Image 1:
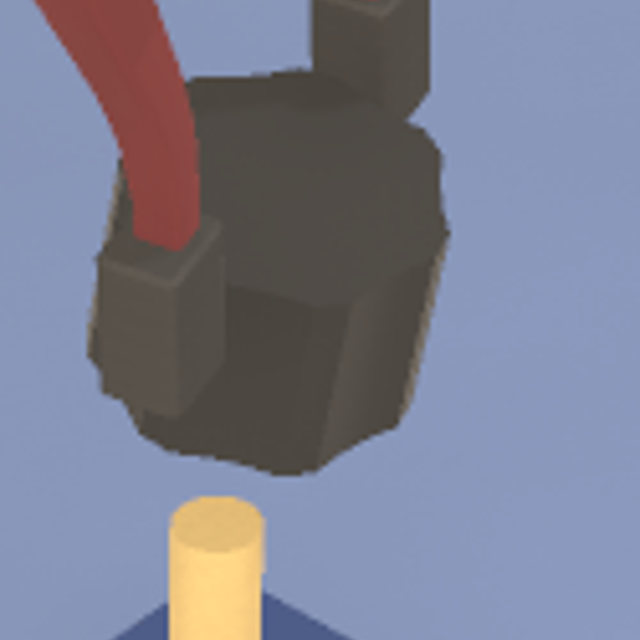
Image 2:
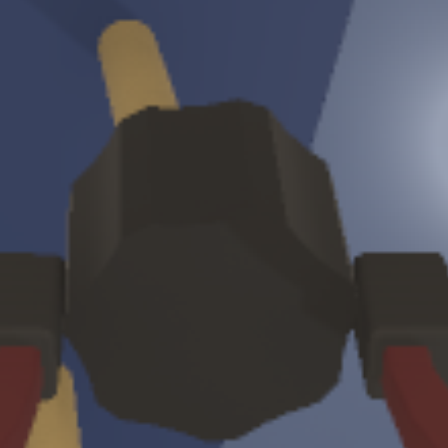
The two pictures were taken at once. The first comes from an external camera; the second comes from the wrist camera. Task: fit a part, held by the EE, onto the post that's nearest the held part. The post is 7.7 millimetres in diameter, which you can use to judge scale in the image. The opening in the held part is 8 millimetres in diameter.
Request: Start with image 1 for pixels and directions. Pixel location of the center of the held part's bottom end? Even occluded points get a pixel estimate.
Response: (252, 356)
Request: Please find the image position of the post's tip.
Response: (216, 524)
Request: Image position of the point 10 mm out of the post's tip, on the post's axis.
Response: (218, 427)
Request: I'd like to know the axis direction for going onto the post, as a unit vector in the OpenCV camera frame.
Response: [-0.07, 0.85, 0.52]
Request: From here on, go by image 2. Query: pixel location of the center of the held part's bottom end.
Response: (202, 208)
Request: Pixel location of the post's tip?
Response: (154, 142)
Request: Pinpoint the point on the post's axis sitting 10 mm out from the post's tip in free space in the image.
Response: (164, 177)
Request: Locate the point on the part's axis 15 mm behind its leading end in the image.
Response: (210, 300)
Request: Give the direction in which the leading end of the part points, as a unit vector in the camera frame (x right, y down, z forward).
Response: [-0.03, -0.54, 0.84]
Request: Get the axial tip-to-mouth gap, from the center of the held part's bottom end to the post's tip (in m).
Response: 0.0155
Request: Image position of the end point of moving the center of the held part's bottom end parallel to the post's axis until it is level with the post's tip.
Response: (183, 151)
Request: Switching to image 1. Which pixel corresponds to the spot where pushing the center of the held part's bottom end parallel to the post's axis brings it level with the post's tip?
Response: (249, 507)
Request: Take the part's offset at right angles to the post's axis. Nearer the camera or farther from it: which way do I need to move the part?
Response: Nearer the camera.
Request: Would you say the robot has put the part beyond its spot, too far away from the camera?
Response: Yes
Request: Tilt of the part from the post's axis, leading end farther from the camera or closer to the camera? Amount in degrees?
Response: 9 deg farther
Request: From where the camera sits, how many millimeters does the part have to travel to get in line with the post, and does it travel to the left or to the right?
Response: 2.6 mm, to the left
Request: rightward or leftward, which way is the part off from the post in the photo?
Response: rightward
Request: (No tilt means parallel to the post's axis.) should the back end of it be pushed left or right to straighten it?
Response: left
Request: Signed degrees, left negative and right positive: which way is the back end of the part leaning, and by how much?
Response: +7°
